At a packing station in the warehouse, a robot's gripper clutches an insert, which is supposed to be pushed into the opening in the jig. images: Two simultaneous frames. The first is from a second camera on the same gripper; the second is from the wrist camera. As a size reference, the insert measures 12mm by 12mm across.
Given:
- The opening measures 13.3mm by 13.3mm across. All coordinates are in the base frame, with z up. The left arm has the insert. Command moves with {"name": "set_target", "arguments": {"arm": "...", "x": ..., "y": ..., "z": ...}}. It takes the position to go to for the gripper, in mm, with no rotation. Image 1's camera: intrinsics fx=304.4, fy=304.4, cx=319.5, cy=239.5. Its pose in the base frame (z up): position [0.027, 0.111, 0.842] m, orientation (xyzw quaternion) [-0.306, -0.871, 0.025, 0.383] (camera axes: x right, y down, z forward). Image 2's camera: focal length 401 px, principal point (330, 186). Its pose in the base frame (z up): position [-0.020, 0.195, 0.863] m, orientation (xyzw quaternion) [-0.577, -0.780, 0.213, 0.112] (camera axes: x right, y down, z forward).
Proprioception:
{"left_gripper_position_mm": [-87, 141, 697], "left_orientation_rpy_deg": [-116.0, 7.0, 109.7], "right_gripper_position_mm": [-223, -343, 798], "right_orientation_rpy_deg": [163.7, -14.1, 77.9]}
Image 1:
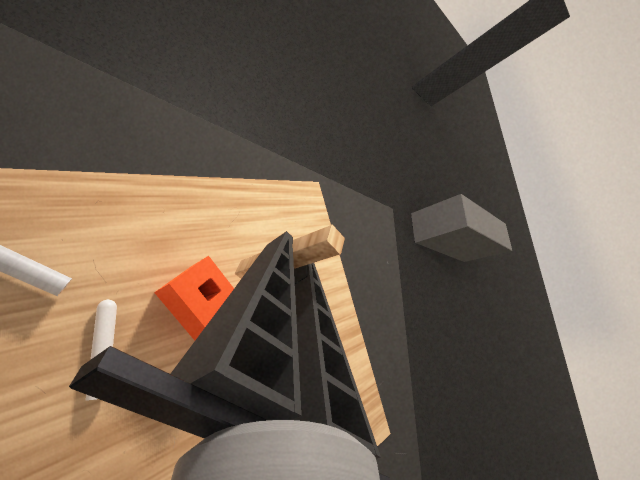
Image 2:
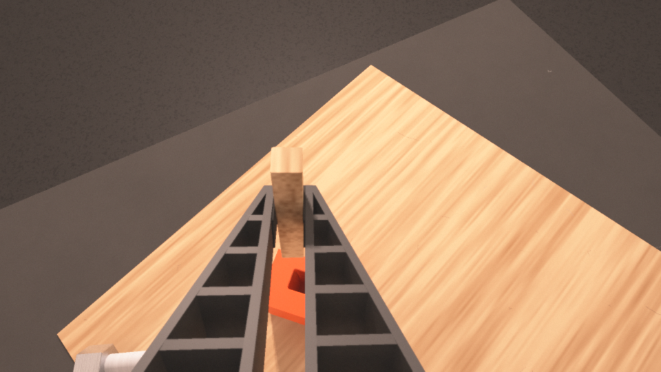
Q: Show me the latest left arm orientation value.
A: [-116.0, 7.0, 109.7]
